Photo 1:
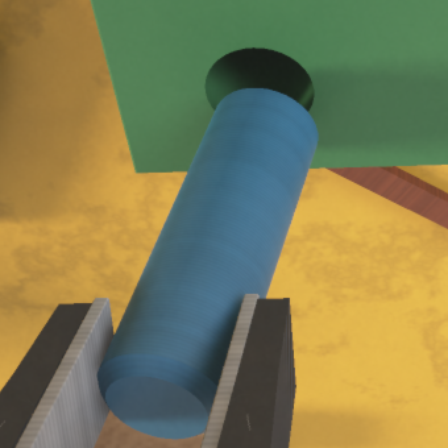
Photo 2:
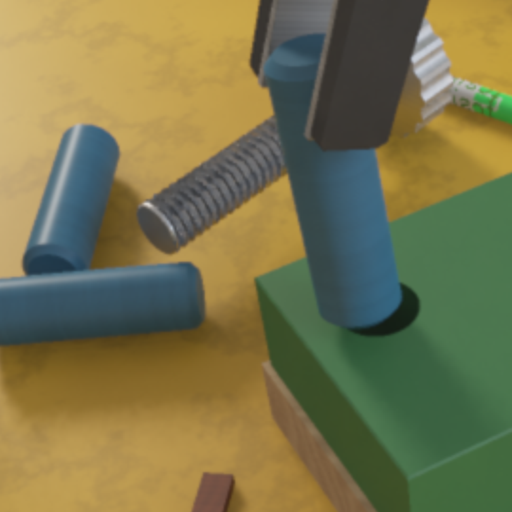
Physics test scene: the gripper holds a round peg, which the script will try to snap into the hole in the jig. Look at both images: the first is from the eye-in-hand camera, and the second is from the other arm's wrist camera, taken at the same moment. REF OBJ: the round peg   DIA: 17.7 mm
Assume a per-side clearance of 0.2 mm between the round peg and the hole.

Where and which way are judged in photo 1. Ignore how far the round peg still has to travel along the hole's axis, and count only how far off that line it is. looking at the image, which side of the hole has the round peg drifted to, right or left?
right
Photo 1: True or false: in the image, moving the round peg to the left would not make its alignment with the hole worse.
True
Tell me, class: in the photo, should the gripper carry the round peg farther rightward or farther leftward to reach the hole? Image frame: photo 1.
It should carry it farther leftward.
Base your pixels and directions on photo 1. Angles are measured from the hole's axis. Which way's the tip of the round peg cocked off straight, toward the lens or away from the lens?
Toward
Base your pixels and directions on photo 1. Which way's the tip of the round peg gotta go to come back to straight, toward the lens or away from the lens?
Away
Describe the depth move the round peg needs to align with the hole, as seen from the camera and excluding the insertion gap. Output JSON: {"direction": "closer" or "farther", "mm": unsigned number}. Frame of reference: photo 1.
{"direction": "closer", "mm": 4.1}
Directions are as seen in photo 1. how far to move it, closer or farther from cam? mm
closer, 4.1 mm
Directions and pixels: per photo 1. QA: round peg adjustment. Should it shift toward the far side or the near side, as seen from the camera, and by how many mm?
Near side, 4.1 mm
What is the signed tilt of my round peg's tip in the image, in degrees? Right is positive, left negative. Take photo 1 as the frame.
9°
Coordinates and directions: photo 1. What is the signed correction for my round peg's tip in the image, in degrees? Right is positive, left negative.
-9°
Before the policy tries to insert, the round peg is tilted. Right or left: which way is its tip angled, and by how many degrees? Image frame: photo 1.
Right, 9 degrees
